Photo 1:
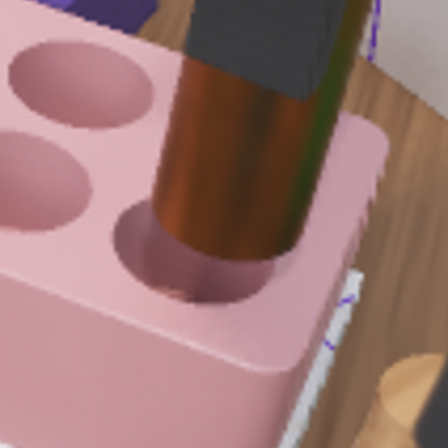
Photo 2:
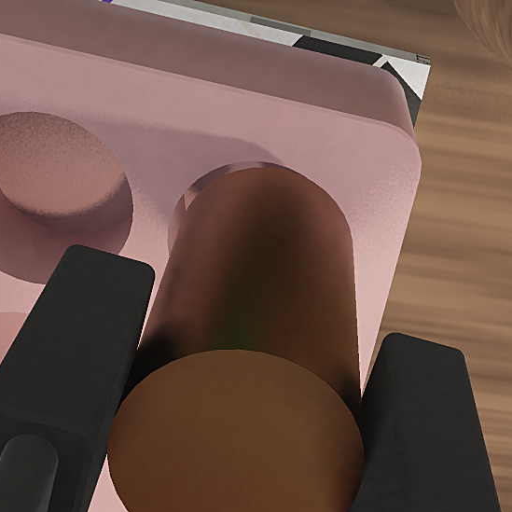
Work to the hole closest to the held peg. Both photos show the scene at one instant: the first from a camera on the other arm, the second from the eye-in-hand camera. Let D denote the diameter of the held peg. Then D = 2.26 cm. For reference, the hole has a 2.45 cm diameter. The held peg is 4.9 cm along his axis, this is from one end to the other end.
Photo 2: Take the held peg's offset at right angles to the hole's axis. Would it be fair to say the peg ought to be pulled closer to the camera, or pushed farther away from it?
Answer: pushed

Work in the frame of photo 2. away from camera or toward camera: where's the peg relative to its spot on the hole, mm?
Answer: toward camera, 3.6 mm

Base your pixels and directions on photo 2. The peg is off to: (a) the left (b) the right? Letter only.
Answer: b

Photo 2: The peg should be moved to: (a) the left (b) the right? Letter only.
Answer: a

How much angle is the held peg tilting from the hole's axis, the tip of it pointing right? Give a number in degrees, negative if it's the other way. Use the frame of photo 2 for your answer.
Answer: 0
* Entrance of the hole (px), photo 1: (193, 248)
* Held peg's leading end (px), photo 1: (228, 209)
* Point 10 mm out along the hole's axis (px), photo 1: (207, 195)
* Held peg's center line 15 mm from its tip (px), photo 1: (250, 126)
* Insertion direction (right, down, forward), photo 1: [-0.16, 0.78, 0.60]
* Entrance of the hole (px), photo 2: (256, 246)
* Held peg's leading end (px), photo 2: (265, 251)
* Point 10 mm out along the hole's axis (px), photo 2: (252, 275)
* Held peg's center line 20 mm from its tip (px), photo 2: (256, 319)
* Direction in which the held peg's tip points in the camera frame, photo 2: [-0.04, -0.47, 0.88]
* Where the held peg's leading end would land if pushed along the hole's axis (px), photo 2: (269, 224)
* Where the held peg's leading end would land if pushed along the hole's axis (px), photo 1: (214, 260)
